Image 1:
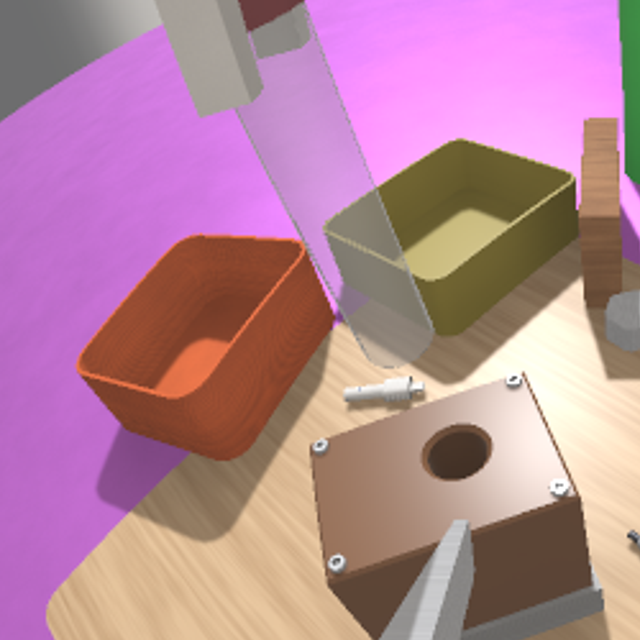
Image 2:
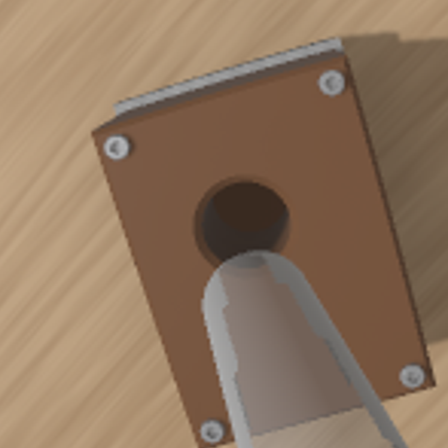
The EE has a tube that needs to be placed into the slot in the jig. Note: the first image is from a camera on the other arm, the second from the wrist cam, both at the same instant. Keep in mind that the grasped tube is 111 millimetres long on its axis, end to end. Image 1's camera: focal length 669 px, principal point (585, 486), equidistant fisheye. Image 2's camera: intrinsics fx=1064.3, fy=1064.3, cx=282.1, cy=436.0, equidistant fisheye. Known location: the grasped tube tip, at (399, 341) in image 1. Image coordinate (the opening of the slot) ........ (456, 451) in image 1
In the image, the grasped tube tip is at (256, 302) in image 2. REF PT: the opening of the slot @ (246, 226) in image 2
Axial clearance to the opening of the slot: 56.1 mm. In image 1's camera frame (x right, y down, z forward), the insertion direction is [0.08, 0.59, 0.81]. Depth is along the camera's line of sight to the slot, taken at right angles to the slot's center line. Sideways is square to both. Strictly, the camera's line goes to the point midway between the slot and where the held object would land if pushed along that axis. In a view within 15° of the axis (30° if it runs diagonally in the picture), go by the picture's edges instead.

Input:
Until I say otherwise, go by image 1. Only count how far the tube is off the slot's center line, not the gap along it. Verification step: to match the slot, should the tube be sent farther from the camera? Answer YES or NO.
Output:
YES

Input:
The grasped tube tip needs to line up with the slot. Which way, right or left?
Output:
Right

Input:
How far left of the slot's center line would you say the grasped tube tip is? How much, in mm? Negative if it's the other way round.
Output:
5

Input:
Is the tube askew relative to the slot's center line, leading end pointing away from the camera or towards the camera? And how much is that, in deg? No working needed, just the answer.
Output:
Away, 7 deg

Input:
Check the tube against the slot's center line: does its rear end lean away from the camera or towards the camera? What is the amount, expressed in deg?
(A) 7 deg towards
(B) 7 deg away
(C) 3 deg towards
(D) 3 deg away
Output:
A

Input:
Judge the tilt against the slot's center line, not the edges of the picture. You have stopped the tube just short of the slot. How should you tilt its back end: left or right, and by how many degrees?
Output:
Right, 4°

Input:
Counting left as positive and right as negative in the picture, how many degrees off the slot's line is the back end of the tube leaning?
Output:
4°
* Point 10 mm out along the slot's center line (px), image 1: (450, 433)
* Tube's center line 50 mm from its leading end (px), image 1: (336, 209)
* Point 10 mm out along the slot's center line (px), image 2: (245, 234)
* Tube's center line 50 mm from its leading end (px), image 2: (296, 396)
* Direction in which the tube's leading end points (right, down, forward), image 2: [-0.14, -0.41, 0.90]
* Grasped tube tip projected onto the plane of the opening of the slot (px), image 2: (260, 243)
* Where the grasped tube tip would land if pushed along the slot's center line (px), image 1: (444, 460)

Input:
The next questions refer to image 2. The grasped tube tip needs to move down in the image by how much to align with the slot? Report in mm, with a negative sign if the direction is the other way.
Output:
-4

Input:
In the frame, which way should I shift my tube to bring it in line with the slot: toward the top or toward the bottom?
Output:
top
